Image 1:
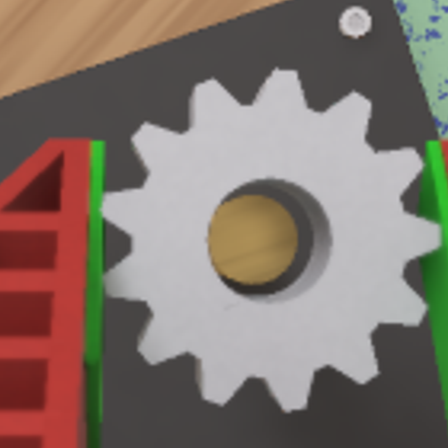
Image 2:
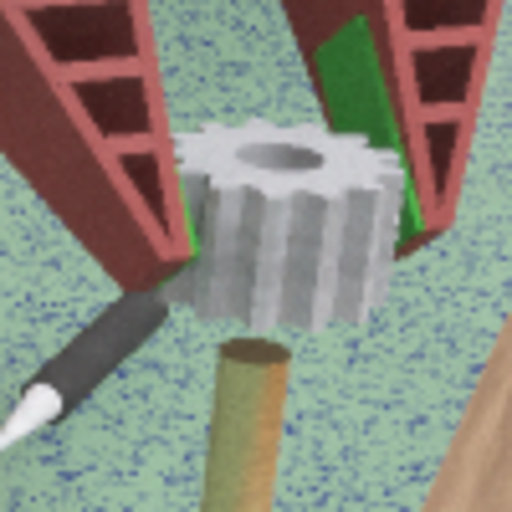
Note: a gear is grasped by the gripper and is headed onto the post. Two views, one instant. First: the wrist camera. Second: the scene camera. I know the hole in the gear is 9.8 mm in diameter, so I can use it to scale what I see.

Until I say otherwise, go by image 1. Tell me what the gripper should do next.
It's lined up and straight, so push it straight on.
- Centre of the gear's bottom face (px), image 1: (257, 240)
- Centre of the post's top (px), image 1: (252, 239)
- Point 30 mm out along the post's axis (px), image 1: (279, 238)
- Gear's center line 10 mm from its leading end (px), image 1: (265, 240)
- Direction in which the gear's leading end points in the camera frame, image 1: [0.00, -0.01, 1.00]
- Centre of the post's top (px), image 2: (255, 351)
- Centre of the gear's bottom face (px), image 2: (263, 287)
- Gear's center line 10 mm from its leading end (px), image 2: (274, 202)
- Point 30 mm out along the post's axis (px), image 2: (287, 93)
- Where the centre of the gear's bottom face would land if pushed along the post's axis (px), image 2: (255, 350)
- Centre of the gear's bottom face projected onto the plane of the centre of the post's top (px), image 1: (251, 240)
